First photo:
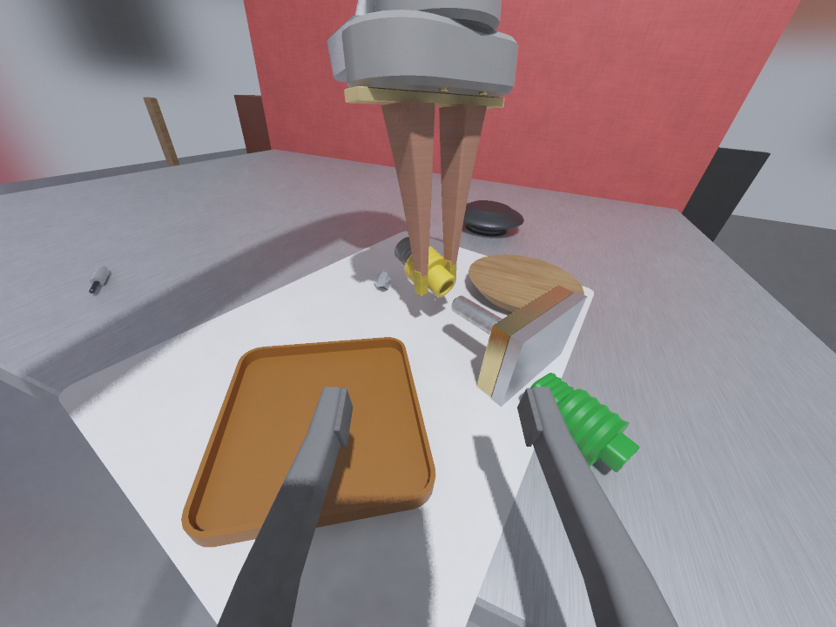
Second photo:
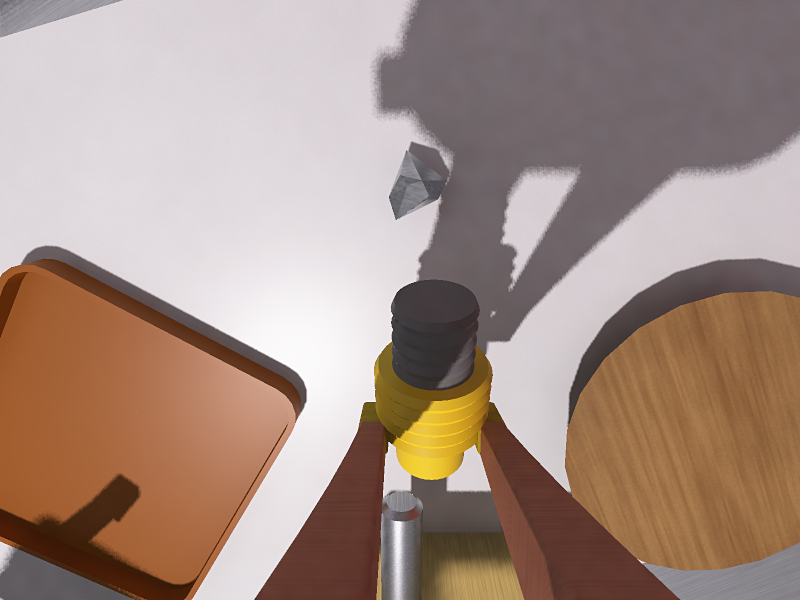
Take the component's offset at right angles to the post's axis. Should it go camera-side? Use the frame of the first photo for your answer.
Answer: Yes.
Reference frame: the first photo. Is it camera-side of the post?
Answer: No.
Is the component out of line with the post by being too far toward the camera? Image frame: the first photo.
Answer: No
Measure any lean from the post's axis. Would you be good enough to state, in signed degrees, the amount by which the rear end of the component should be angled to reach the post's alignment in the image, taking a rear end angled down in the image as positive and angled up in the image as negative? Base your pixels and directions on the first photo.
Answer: +12°
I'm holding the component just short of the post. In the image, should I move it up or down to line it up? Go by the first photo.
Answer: down
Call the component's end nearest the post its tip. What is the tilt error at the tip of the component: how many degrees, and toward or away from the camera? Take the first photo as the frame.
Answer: 10° away from the camera
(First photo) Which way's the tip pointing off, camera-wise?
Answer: Away from the camera.
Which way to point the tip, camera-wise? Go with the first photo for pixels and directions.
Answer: Toward the camera.
